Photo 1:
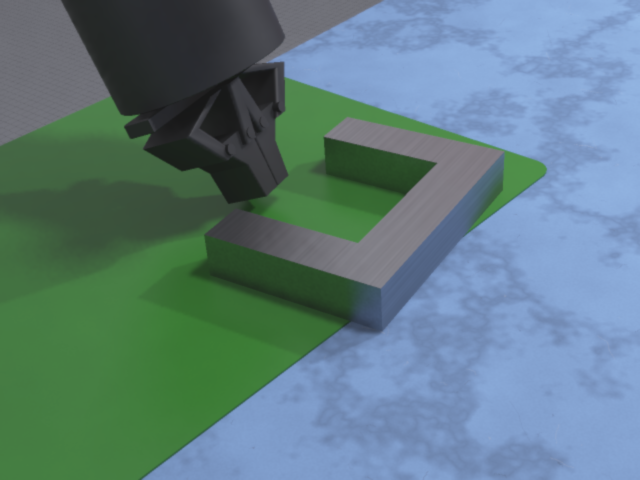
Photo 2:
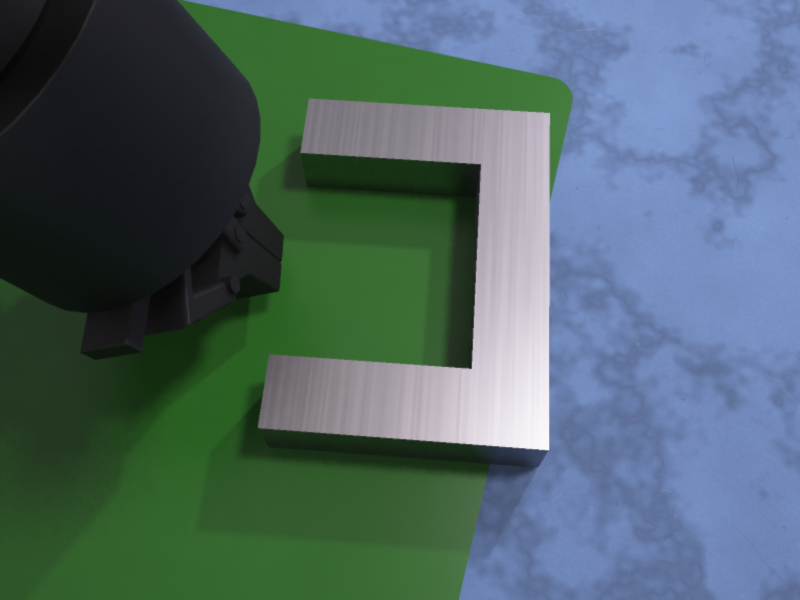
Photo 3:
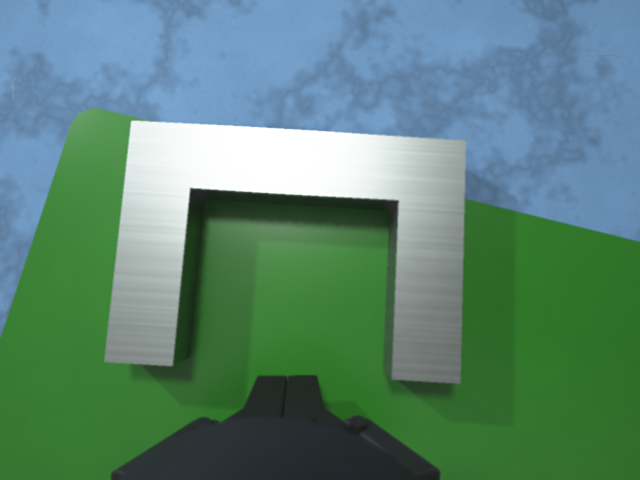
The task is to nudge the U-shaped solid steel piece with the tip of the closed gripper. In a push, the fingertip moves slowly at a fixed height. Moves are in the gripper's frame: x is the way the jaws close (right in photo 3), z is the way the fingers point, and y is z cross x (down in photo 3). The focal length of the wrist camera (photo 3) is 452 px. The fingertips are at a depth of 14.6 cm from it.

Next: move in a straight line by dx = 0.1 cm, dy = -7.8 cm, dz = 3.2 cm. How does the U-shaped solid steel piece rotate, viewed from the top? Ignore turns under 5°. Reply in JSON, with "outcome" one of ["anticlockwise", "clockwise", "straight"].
{"outcome": "straight"}

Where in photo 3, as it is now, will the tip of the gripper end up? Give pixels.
(292, 152)

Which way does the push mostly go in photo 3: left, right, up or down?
up
